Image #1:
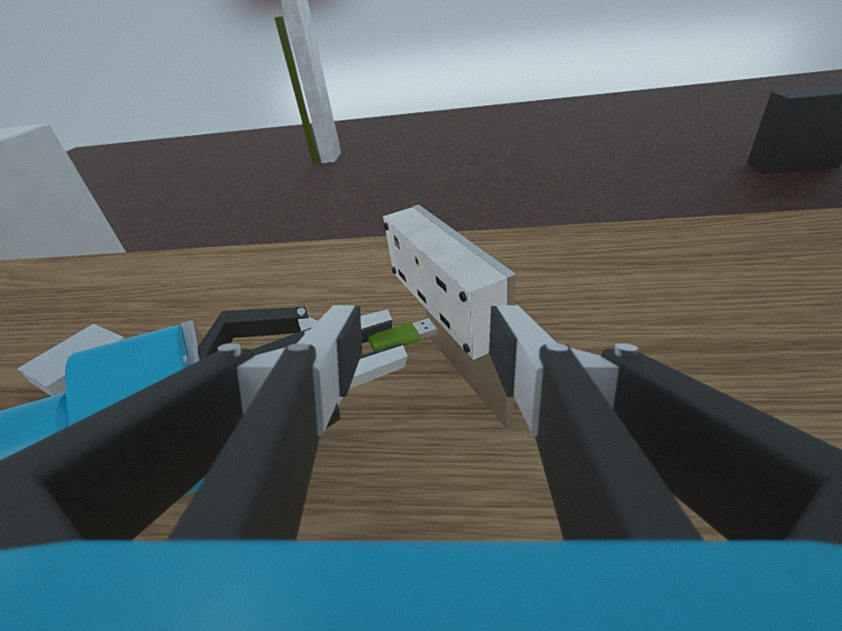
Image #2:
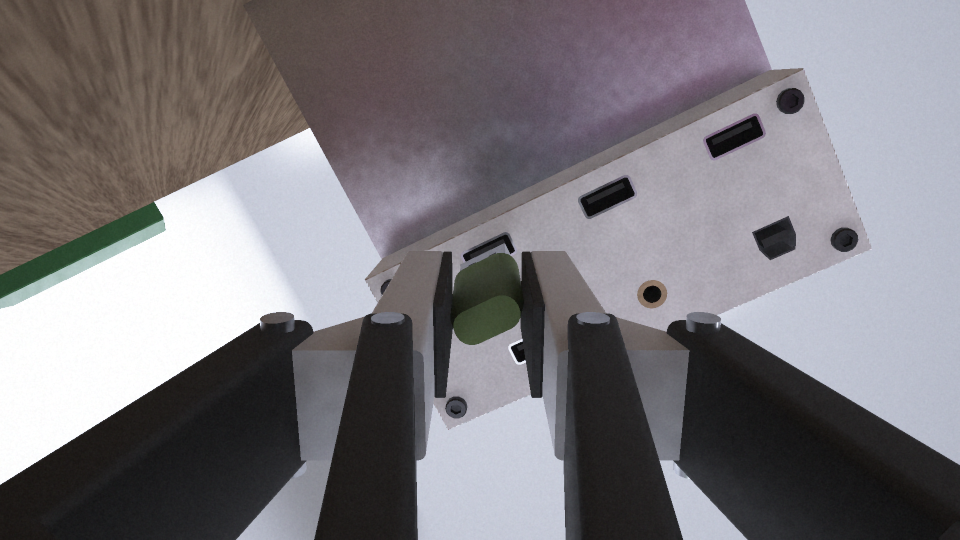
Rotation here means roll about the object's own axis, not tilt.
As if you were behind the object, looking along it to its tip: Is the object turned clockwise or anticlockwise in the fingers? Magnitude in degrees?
27° anticlockwise

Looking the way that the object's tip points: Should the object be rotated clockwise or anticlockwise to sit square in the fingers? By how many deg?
27° clockwise

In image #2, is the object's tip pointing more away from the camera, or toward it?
Away

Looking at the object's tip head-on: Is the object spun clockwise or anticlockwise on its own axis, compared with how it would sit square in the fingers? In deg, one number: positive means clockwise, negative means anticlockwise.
+27

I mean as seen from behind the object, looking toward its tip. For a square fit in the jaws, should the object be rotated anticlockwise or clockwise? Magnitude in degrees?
27° clockwise
